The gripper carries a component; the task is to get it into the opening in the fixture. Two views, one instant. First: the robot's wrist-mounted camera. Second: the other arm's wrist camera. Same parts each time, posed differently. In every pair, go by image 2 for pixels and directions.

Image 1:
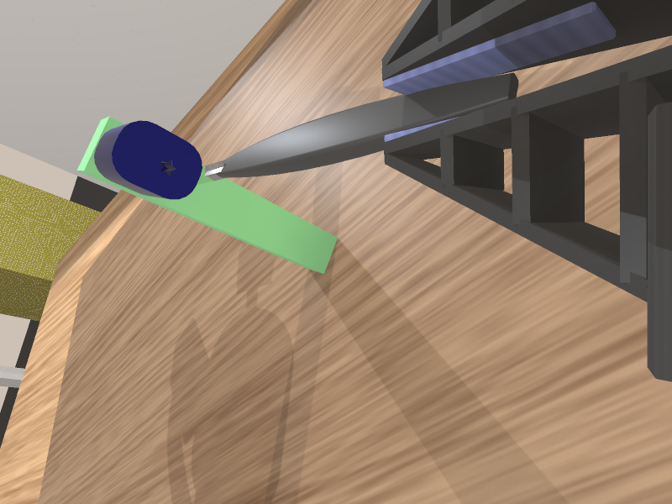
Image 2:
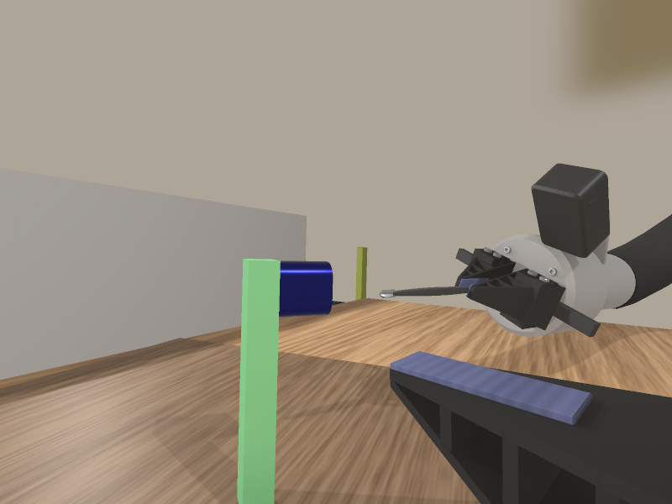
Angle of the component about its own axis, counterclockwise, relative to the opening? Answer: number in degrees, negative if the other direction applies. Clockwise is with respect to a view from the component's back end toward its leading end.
-2
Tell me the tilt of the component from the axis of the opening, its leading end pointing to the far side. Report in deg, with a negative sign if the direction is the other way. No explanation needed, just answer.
-8
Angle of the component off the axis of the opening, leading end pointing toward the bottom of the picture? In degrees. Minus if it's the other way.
1
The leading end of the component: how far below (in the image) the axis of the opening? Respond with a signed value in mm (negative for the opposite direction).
1.1
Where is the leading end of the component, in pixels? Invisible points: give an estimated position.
(380, 294)
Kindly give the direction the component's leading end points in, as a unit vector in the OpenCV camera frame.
[-0.86, -0.02, -0.51]

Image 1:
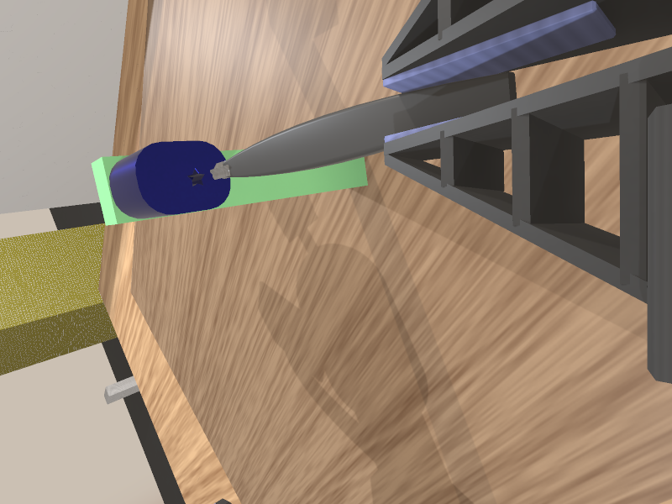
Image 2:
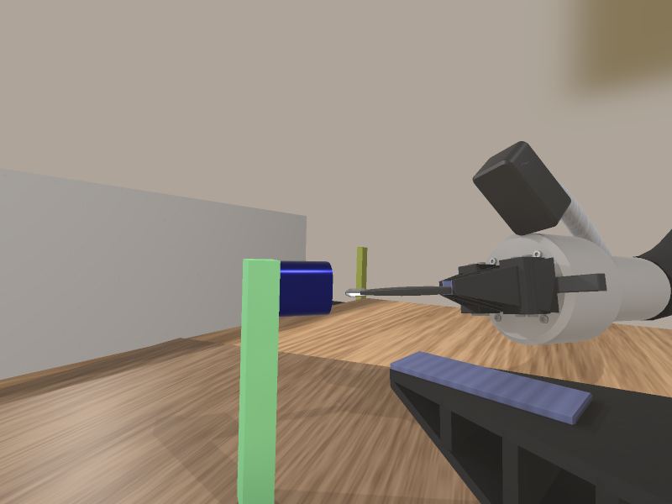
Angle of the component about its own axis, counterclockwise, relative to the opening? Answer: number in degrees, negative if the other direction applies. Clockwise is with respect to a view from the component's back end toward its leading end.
0
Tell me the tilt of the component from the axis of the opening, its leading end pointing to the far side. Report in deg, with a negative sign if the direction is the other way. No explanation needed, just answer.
0
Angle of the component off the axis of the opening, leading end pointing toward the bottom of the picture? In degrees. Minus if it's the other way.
0
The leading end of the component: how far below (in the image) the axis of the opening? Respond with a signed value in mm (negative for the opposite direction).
0.0
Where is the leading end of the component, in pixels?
(345, 293)
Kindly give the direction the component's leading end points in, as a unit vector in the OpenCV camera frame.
[-0.92, -0.02, -0.38]

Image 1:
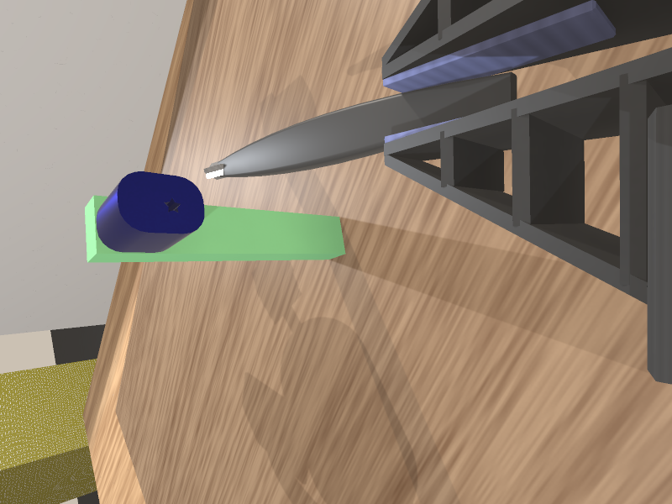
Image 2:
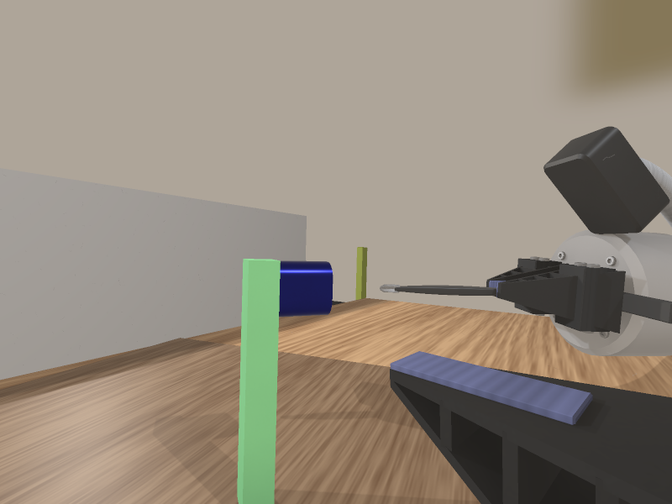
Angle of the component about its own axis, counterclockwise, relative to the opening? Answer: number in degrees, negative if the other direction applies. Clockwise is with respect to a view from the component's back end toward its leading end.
3
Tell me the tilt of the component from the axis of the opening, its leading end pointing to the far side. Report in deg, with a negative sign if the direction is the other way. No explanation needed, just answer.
14
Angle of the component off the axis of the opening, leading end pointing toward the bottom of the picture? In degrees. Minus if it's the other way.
-3
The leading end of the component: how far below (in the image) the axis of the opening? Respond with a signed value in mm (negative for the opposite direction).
-2.0
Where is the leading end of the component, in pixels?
(380, 288)
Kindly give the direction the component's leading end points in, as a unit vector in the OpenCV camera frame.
[-0.99, -0.04, -0.14]

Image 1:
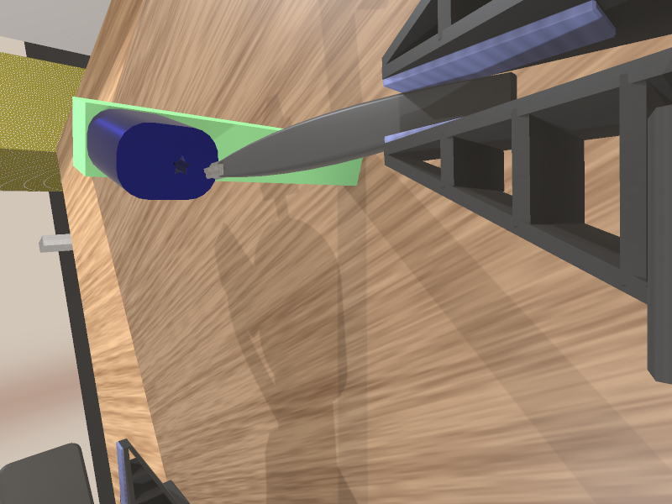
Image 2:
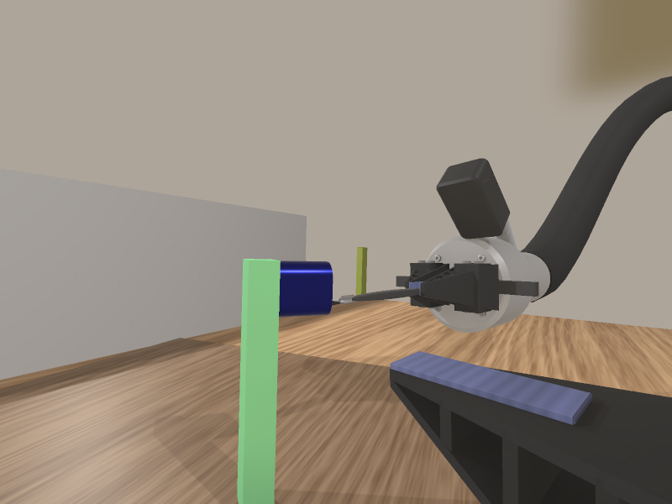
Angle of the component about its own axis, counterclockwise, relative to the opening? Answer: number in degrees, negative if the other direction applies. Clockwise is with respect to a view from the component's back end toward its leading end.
-2
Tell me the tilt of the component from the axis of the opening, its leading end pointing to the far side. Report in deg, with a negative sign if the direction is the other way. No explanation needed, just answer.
-20
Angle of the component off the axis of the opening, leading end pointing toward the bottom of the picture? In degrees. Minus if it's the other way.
3
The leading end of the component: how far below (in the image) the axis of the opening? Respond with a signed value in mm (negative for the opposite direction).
3.6
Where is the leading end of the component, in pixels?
(339, 300)
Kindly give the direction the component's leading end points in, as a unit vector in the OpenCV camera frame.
[-0.73, 0.00, -0.68]

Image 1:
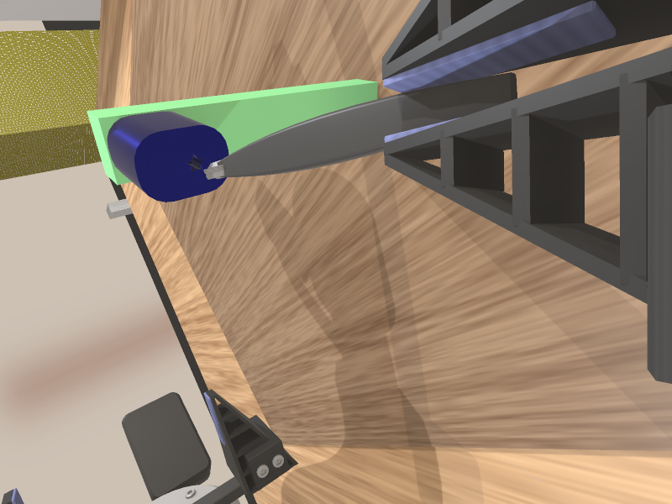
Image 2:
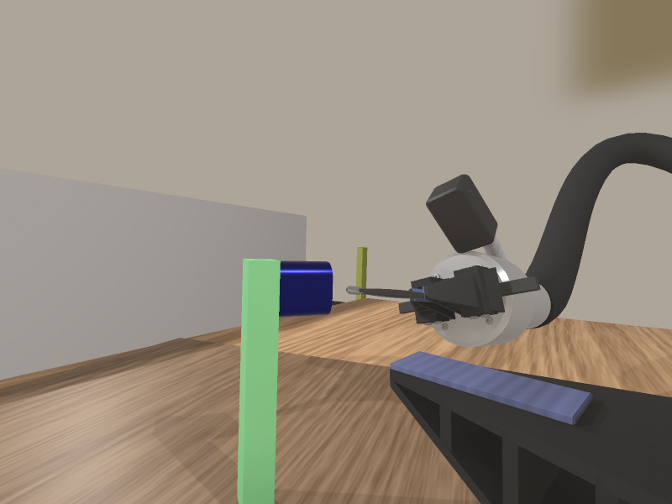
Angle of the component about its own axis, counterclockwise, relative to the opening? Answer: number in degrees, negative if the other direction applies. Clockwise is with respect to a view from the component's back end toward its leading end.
-11
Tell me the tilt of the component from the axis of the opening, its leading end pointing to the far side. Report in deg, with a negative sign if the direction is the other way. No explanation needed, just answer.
-21
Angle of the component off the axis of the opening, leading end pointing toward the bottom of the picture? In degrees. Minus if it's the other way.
-4
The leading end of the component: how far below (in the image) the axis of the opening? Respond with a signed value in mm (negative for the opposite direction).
-1.7
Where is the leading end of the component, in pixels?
(346, 289)
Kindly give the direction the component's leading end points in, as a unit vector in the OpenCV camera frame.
[-0.72, -0.13, -0.68]
